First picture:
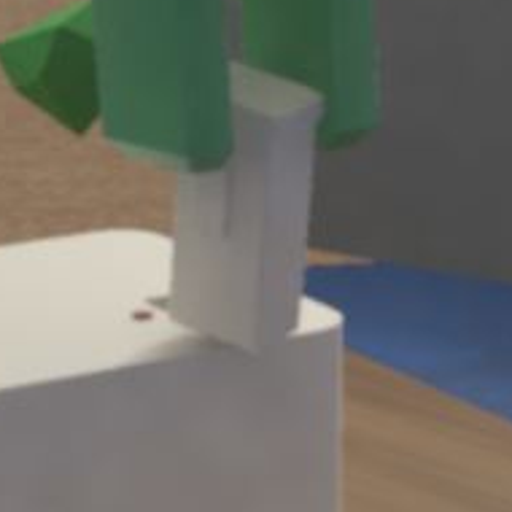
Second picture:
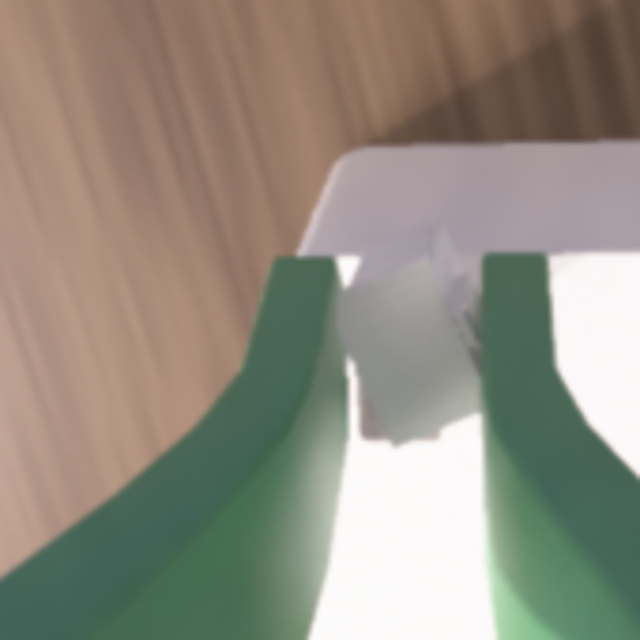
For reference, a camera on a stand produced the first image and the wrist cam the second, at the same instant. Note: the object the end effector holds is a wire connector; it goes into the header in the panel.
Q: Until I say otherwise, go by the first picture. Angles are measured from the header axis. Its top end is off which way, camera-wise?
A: Toward the camera.
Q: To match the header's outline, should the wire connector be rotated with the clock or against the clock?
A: with
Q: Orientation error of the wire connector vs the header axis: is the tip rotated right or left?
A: left
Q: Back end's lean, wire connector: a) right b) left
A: a
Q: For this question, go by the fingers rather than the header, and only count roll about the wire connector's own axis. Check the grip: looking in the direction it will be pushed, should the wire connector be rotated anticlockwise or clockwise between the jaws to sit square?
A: It should be rotated clockwise between the jaws.
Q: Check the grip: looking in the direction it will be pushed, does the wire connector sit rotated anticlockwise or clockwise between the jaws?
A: It sits rotated anticlockwise between the jaws.
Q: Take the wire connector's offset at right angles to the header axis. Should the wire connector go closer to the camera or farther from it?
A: Farther
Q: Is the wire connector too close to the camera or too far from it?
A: Too close
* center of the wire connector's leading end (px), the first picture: [233, 325]
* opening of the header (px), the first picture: [202, 307]
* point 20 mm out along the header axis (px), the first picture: [200, 106]
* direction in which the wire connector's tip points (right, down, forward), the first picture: [-0.12, 0.88, 0.45]
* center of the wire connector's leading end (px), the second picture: [424, 285]
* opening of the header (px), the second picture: [398, 388]
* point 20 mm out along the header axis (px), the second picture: [375, 503]
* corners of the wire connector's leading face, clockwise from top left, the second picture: [360, 248], [439, 214], [487, 322], [409, 356]
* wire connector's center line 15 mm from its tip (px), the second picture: [415, 325]
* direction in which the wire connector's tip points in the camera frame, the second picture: [0.03, -0.10, 0.99]
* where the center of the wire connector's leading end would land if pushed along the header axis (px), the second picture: [425, 279]
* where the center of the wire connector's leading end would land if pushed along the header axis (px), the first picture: [233, 338]
